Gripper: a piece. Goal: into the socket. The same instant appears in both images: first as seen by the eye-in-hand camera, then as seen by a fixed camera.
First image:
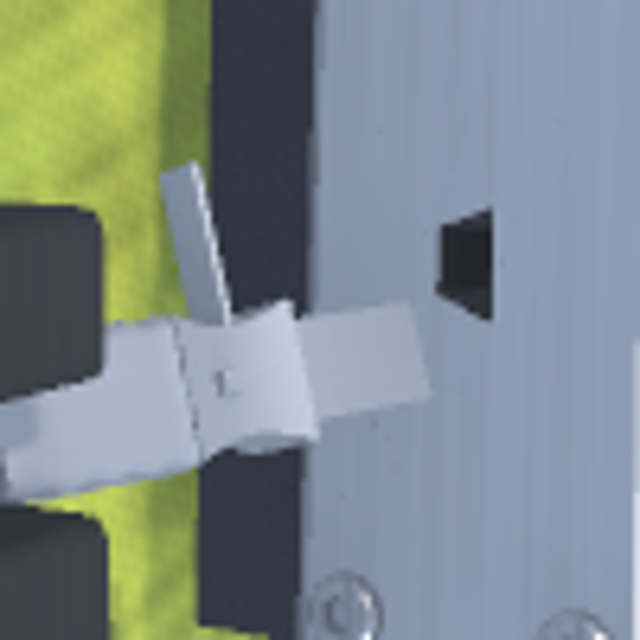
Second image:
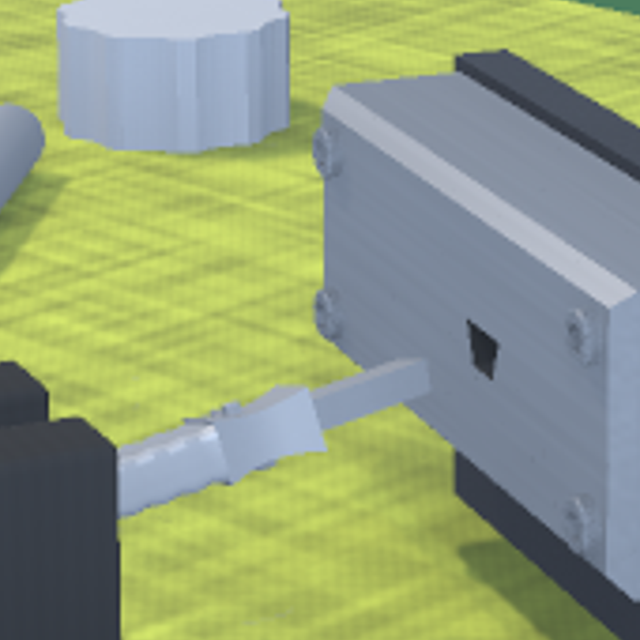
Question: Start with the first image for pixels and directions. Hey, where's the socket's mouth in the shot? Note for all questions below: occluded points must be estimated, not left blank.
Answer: (464, 263)
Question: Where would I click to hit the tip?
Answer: (404, 354)
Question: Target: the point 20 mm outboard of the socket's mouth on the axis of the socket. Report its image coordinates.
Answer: (301, 277)
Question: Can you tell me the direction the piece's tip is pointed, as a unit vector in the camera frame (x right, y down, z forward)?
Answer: [0.73, -0.01, 0.69]
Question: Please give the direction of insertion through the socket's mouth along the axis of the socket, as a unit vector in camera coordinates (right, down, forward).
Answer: [0.58, 0.06, 0.81]
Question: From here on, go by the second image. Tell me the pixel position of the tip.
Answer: (419, 374)
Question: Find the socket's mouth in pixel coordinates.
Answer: (482, 351)
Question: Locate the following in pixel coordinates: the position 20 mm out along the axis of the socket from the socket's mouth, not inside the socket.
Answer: (283, 378)
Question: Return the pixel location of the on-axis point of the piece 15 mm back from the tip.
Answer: (273, 427)
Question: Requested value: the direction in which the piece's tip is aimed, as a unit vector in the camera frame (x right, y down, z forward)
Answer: [0.89, -0.27, 0.37]
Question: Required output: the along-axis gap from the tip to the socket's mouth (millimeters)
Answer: 8.7
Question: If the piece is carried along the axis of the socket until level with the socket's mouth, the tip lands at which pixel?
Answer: (505, 363)
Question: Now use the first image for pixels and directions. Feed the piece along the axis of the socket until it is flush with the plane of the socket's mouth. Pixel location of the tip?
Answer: (470, 344)
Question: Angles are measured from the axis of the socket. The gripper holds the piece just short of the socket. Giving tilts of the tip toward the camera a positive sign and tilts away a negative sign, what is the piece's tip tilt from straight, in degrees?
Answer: +11°
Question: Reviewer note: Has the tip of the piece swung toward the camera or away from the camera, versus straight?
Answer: The tip has swung 11° toward the camera.
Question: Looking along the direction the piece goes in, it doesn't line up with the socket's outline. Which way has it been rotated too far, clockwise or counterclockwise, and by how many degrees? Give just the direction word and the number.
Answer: counterclockwise 17
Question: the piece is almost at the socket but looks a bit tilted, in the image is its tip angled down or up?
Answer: its tip is angled up.
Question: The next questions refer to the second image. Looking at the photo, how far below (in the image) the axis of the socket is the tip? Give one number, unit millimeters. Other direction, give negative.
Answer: +1.3
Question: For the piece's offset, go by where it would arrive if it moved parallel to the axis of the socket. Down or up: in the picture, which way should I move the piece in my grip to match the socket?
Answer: up
